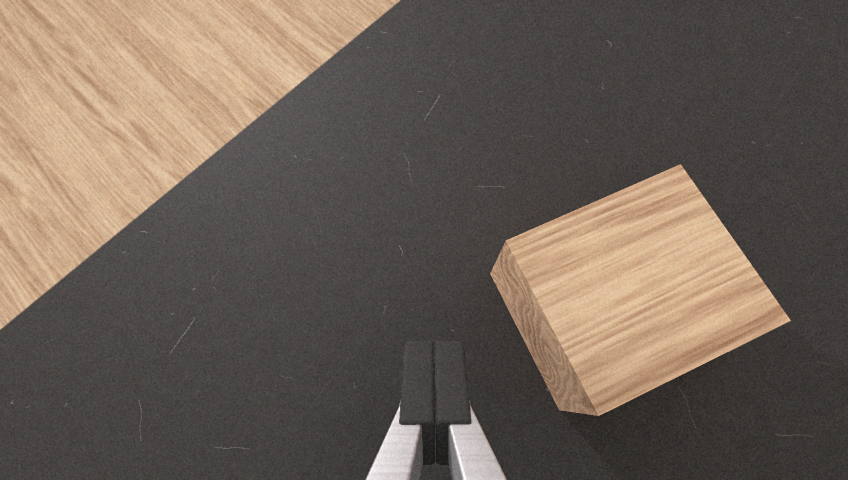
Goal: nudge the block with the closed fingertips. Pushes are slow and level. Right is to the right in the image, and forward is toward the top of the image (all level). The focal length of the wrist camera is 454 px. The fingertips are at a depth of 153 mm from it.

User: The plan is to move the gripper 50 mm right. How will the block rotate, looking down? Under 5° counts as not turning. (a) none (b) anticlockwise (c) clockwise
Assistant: b
